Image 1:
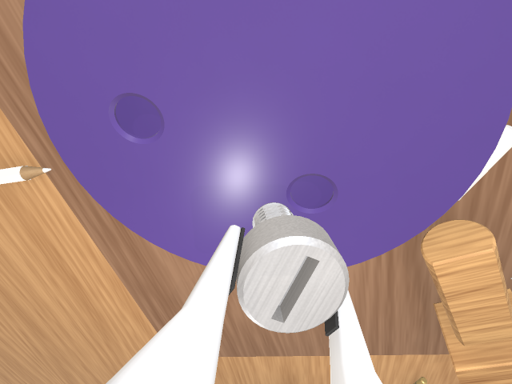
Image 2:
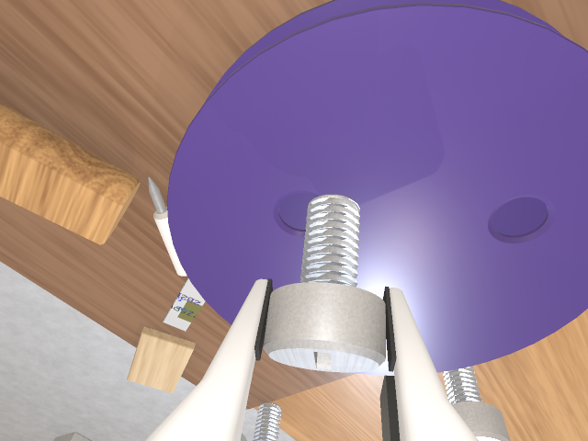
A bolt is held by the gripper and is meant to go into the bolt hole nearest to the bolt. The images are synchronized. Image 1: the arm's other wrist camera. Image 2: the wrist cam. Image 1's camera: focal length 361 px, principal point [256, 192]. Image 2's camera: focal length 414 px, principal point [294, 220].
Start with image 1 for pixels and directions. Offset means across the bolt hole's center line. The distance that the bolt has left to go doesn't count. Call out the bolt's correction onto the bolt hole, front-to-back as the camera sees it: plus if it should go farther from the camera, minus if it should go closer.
-6.6 mm
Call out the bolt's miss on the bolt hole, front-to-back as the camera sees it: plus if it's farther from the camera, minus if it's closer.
+6.6 mm
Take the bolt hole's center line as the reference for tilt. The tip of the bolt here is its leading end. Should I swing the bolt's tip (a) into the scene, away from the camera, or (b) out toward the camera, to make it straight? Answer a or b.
b
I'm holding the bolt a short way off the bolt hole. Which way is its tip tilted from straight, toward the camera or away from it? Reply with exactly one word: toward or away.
away
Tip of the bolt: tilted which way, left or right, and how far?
11° to the left
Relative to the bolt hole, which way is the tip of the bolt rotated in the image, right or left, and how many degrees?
Left, 11 degrees
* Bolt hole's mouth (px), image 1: [311, 194]
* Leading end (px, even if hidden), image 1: [272, 220]
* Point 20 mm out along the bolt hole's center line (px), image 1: [312, 222]
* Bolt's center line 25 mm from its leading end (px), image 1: [280, 245]
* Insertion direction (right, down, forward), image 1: [0.10, -0.62, 0.78]
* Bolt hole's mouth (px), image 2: [302, 214]
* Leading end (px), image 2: [333, 207]
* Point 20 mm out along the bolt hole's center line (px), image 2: [297, 246]
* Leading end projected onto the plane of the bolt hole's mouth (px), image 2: [334, 188]
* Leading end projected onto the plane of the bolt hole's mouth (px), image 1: [274, 203]
